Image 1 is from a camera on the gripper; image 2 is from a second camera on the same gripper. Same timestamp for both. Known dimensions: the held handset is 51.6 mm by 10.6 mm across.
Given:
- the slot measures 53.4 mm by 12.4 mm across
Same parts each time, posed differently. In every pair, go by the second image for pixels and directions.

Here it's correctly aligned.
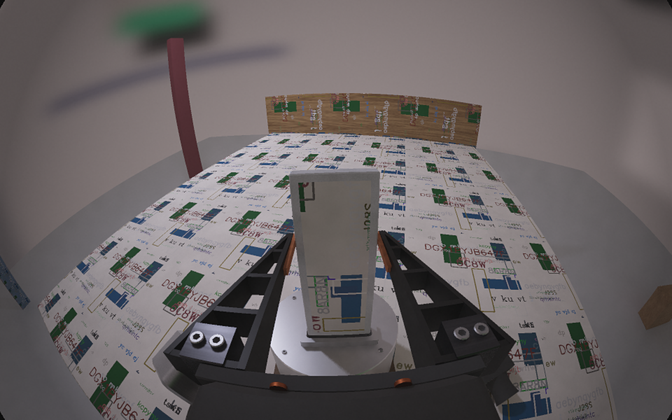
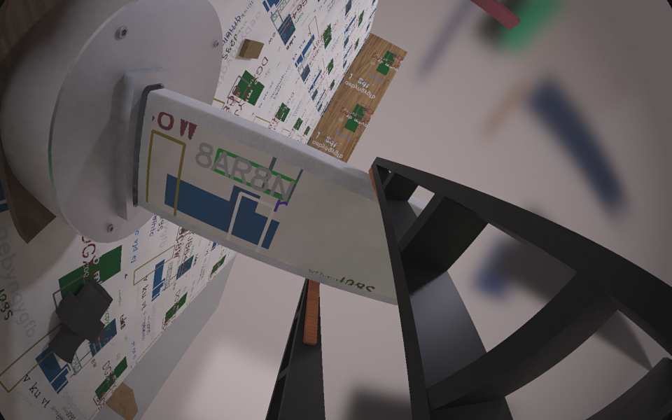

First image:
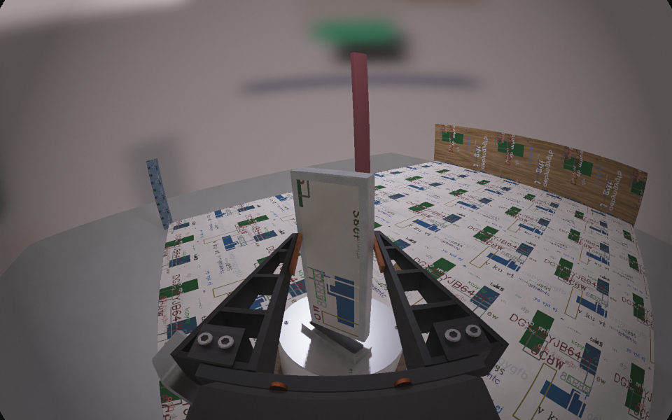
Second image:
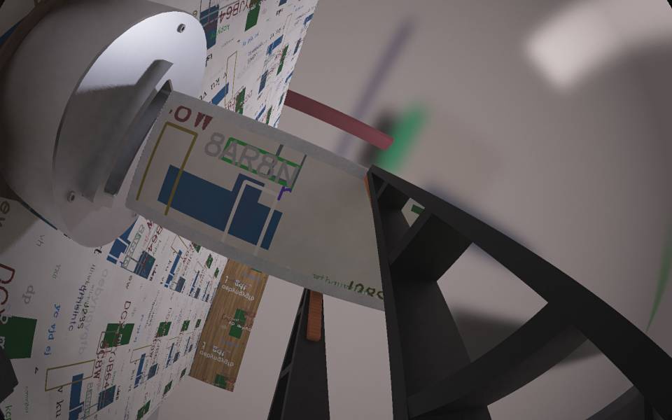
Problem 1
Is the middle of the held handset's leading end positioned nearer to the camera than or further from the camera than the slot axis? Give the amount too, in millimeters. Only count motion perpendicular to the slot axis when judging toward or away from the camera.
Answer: Further, 1.7 mm

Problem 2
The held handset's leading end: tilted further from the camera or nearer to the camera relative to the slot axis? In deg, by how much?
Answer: Further, 9.4°
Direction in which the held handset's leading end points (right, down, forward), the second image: [-0.90, -0.38, -0.20]

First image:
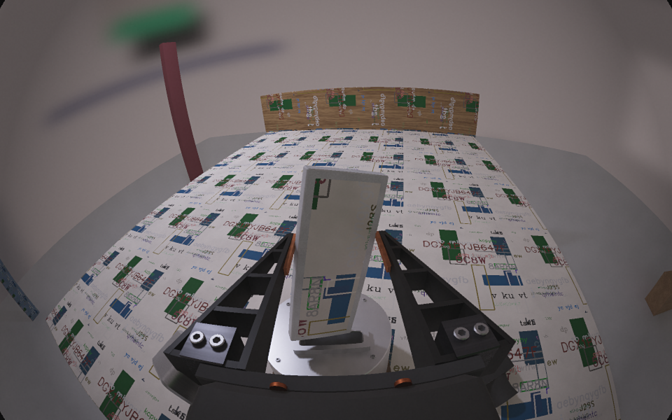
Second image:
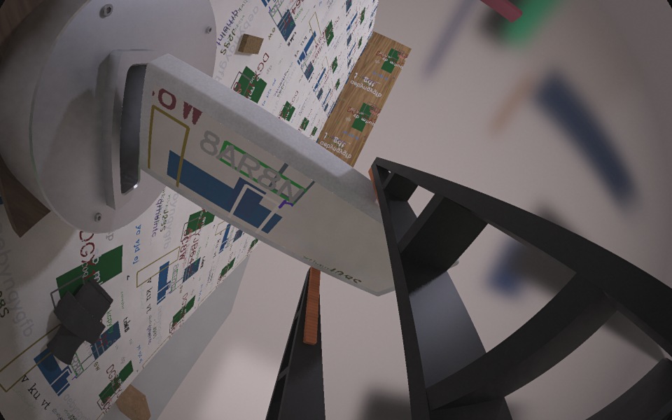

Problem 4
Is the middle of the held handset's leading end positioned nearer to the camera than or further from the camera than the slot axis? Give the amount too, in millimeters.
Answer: Nearer, 3.9 mm

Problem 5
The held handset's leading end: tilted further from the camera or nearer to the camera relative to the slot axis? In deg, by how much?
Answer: Nearer, 9.6°
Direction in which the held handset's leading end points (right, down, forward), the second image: [-0.80, -0.49, -0.35]

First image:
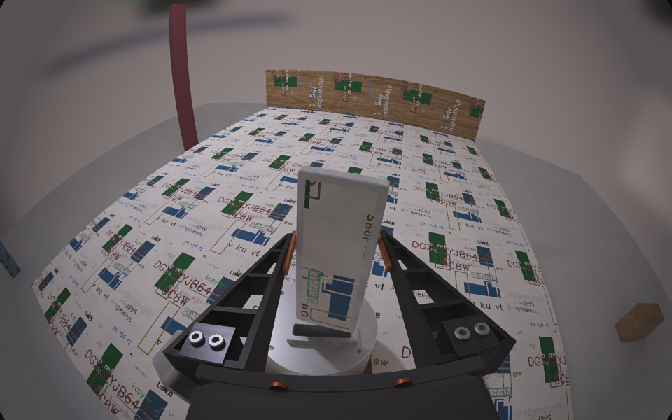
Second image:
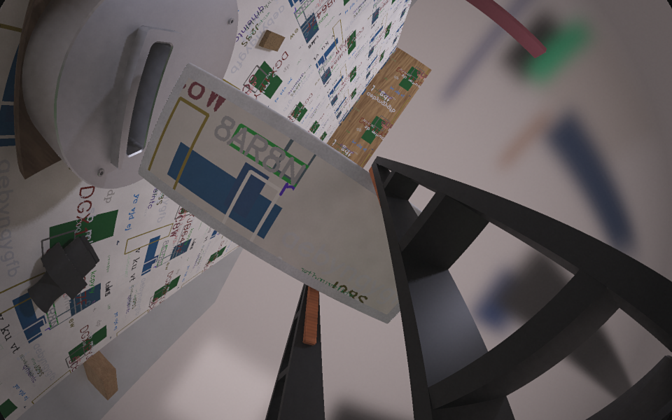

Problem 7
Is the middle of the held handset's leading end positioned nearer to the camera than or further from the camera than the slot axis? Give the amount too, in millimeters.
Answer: Further, 1.2 mm

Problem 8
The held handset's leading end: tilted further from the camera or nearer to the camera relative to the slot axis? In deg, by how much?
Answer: Nearer, 1.3°
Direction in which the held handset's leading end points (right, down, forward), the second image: [-0.83, -0.53, -0.19]

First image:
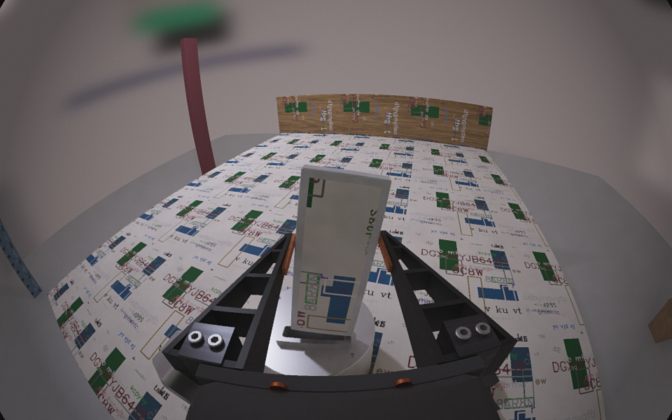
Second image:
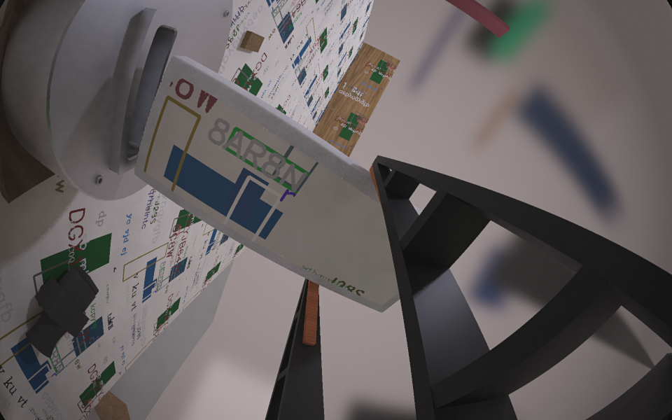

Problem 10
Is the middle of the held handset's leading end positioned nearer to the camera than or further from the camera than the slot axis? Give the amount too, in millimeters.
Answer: Further, 1.8 mm

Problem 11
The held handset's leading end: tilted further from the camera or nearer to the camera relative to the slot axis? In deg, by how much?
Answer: Nearer, 2.8°
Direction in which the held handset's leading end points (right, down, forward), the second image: [-0.81, -0.51, -0.29]
